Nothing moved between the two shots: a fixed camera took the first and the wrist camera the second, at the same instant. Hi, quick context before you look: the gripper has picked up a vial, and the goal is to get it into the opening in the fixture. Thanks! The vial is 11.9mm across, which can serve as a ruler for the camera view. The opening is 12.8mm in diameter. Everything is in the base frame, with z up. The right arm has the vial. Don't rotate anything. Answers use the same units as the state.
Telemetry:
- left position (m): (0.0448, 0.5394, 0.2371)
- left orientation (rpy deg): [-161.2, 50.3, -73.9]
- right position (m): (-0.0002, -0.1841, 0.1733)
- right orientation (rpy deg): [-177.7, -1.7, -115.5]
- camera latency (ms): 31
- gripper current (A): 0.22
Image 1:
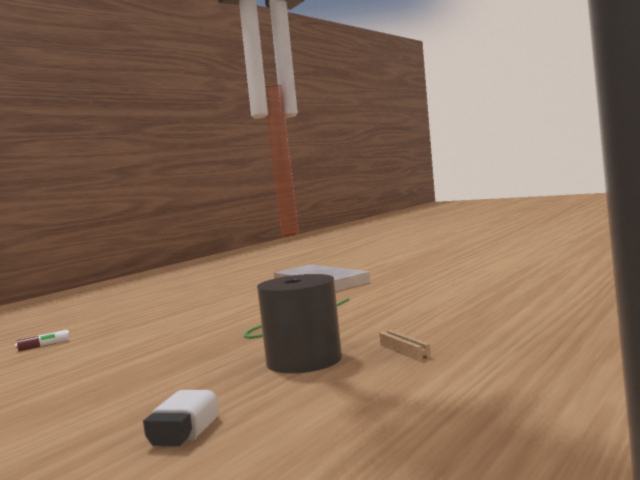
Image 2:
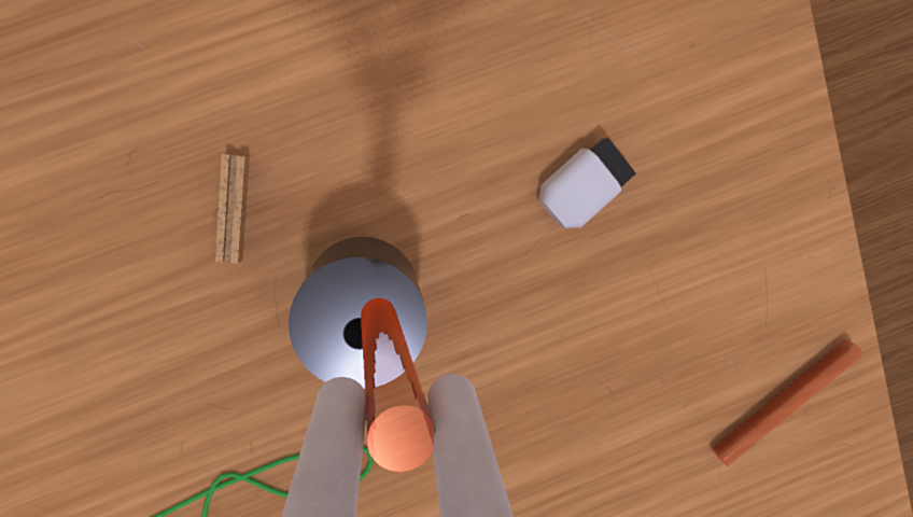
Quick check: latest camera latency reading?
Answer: 31 ms
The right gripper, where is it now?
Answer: (-0.0002, -0.1841, 0.1733)
